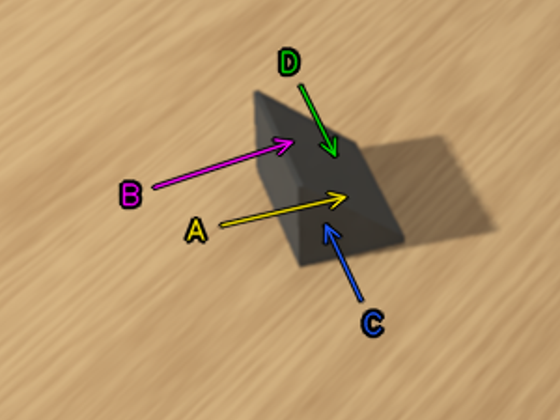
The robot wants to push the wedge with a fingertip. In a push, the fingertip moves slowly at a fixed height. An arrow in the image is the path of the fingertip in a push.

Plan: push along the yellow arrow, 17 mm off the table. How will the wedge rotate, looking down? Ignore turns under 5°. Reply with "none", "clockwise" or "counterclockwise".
counterclockwise
